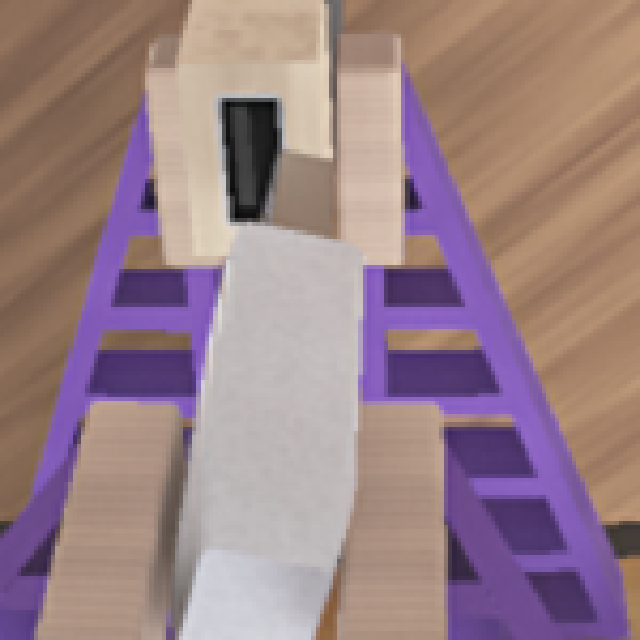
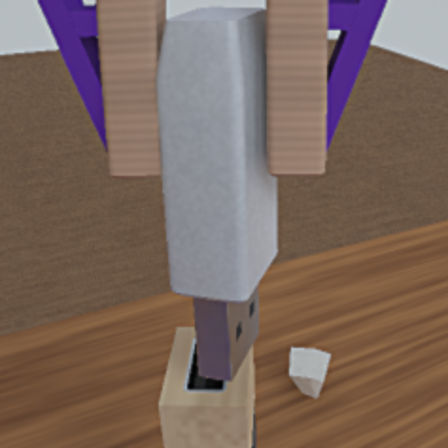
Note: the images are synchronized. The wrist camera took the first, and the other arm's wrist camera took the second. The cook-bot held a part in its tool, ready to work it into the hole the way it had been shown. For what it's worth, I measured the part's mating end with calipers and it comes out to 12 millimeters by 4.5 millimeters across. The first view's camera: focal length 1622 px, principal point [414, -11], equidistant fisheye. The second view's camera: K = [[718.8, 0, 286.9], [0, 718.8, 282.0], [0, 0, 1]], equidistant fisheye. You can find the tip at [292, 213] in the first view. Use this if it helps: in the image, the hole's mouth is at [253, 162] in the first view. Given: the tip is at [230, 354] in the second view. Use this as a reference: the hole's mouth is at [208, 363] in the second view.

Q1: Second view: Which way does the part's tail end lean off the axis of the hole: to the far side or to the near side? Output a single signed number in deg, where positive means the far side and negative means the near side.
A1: 0

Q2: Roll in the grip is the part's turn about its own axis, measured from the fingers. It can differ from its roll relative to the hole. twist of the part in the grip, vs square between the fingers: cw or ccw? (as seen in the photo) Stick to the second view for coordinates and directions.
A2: cw

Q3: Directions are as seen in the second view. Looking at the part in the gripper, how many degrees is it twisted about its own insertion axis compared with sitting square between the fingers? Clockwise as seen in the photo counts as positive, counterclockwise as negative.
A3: 15°

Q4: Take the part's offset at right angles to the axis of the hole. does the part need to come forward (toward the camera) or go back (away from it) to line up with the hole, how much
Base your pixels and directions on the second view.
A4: back, 3 mm

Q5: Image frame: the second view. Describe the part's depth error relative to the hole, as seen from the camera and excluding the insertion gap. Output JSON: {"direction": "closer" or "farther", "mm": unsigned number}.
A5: {"direction": "closer", "mm": 3}

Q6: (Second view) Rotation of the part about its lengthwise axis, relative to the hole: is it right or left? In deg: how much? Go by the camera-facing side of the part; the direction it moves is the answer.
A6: 15 deg left

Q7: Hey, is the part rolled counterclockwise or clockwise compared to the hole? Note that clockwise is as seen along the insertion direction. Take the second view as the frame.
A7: Clockwise

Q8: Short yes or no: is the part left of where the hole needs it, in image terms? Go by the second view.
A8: No

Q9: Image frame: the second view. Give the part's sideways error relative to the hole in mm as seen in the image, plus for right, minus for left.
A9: +3 mm
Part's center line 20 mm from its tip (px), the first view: [276, 372]
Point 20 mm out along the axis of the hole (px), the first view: [231, 312]
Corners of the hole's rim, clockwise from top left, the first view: [218, 97], [278, 97], [286, 224], [229, 224]
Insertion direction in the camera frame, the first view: [0.00, -0.45, 0.89]
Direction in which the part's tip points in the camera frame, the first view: [0.00, -0.45, 0.89]
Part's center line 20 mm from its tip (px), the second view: [223, 213]
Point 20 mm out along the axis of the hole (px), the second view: [200, 230]
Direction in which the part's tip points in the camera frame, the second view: [0.00, 0.88, 0.48]
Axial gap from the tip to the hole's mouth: 3 mm
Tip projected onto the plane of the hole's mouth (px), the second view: [231, 375]
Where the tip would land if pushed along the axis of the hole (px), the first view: [295, 189]

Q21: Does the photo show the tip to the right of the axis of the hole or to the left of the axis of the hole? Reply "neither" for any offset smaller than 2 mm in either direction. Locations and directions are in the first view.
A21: Right

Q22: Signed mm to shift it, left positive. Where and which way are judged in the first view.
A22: 4 mm

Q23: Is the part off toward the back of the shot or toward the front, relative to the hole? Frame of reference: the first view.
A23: Toward the back

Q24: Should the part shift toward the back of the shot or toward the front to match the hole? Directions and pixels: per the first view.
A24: Toward the front
